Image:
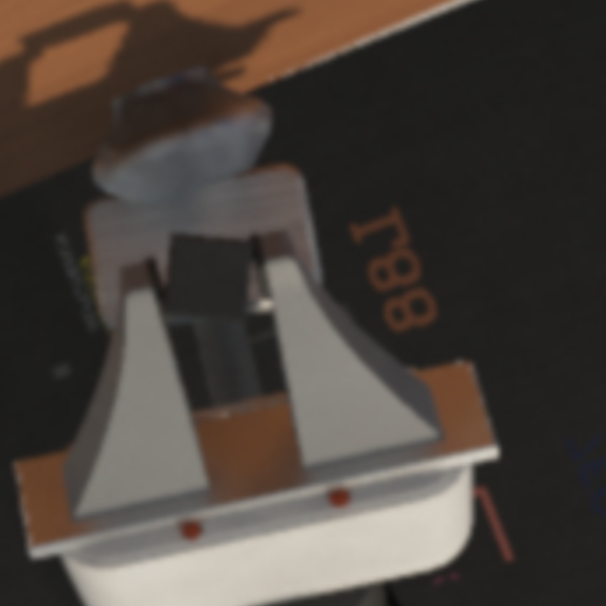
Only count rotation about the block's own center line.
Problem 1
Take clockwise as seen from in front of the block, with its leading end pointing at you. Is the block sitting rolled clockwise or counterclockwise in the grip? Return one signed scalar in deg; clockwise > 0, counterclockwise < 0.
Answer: 19
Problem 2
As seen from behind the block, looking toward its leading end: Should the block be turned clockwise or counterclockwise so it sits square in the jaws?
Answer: Clockwise
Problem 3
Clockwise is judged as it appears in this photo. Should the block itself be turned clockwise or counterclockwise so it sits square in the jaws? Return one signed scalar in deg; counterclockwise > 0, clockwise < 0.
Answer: 19
